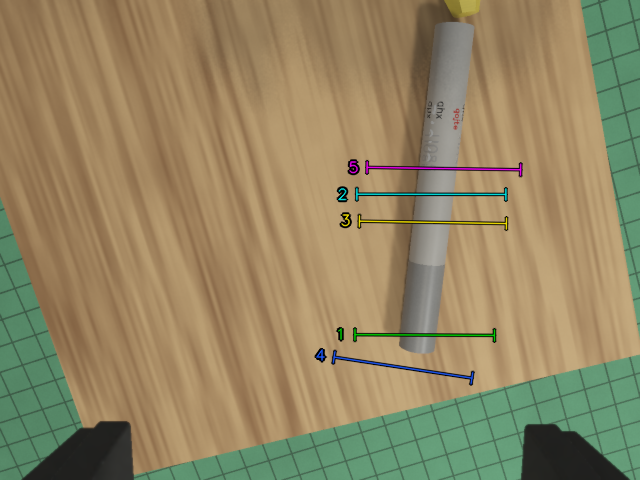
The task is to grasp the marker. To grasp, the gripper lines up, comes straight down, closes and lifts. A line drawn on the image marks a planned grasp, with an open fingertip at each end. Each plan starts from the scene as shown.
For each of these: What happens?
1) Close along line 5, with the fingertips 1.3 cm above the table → It slips out of the fingers as they lift.
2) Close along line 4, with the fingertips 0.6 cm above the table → The fingers miss it, and close on air.
